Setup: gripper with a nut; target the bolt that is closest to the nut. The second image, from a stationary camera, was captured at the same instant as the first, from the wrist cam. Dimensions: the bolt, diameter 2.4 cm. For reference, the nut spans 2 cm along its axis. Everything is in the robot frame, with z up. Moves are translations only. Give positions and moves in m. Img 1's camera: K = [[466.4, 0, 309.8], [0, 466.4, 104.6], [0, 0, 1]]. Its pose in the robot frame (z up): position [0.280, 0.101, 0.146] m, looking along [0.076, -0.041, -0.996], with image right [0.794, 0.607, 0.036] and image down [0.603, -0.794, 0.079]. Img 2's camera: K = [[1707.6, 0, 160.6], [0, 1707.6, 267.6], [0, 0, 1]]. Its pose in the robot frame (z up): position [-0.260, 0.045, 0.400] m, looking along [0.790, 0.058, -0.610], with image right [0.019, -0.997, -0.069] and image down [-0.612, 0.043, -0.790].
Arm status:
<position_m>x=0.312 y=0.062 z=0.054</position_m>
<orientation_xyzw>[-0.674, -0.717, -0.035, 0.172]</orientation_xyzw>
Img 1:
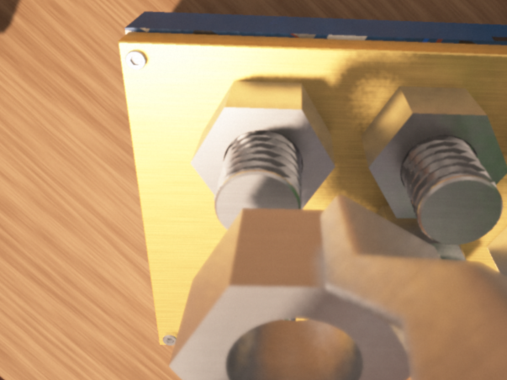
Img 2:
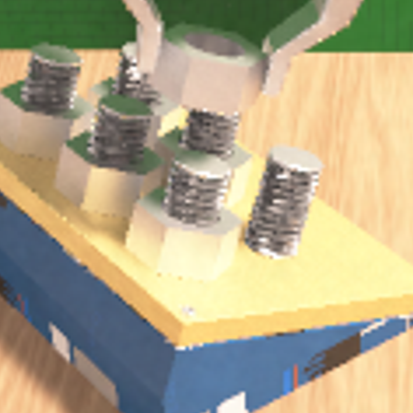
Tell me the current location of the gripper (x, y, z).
x=0.312 y=0.062 z=0.054
